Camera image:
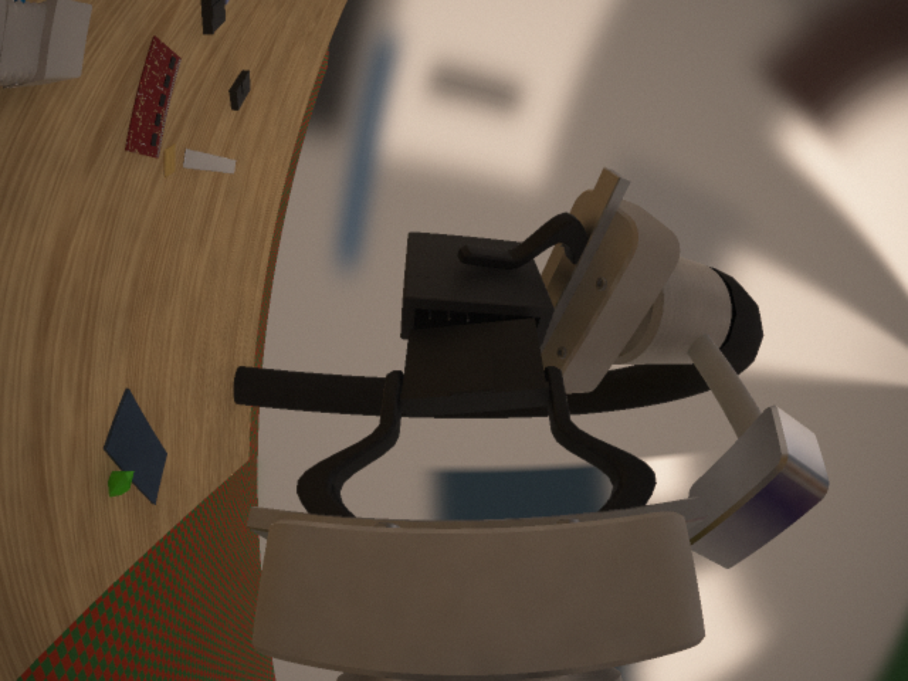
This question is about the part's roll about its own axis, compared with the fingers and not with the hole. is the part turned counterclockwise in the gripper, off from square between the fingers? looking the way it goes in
yes

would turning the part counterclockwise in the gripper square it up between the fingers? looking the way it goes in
no

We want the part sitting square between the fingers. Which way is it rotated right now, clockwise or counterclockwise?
Right now it's rotated counterclockwise, by 6°.

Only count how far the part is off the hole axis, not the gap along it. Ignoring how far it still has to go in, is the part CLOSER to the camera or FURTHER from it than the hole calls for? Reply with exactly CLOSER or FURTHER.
FURTHER

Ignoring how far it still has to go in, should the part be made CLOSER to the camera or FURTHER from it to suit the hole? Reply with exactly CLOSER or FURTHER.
CLOSER

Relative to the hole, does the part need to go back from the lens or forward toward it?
Forward toward the lens, 1.5 mm.

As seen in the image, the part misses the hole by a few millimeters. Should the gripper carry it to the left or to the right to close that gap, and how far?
To the right, 1.9 mm

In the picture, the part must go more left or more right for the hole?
More right

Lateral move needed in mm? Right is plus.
1.9 mm

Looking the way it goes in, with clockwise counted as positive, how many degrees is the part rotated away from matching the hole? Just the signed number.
-16

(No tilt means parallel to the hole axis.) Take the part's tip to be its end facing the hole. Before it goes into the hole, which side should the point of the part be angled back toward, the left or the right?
It should be angled back toward the left.

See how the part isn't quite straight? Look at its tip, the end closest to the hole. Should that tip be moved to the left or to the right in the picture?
Left

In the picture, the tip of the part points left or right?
right

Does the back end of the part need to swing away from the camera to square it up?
No

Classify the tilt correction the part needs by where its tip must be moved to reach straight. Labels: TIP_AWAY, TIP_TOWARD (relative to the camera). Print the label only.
TIP_AWAY

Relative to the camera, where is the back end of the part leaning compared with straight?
Away from the camera
